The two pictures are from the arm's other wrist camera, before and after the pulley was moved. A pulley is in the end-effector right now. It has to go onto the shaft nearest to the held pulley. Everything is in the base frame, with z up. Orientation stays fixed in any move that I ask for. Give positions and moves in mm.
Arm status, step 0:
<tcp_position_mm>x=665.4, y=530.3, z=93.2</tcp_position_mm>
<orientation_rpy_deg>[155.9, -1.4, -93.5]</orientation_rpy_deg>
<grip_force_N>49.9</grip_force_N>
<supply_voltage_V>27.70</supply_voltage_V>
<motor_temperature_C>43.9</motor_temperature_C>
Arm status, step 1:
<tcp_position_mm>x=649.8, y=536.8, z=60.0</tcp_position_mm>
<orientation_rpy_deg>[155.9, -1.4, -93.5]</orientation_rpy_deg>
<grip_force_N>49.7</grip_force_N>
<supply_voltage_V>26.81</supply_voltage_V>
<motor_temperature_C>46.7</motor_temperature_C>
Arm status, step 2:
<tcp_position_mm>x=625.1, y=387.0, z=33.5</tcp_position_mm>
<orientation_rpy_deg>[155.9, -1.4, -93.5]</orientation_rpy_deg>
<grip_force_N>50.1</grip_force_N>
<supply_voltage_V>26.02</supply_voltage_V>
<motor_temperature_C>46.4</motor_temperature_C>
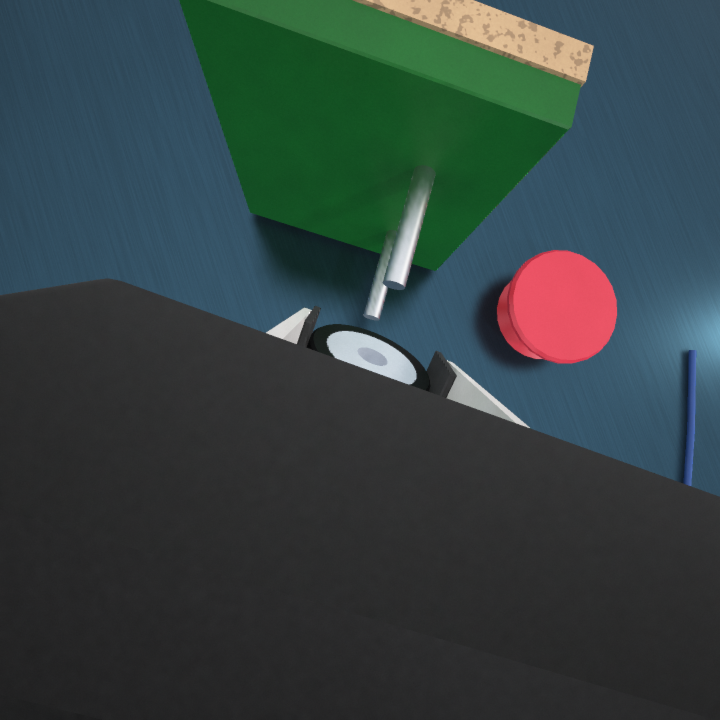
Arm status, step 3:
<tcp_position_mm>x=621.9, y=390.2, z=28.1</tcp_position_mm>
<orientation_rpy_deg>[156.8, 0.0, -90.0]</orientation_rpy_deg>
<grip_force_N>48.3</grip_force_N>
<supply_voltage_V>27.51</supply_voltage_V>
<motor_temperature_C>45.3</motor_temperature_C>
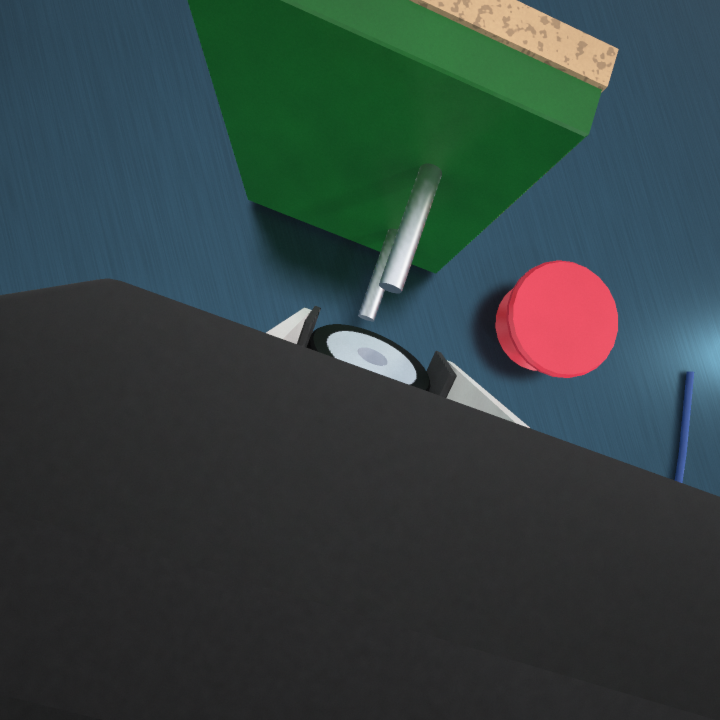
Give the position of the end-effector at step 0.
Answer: x=665.4, y=530.3, z=93.2
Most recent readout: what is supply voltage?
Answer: 27.51 V
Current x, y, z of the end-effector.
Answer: x=621.9, y=390.2, z=28.1
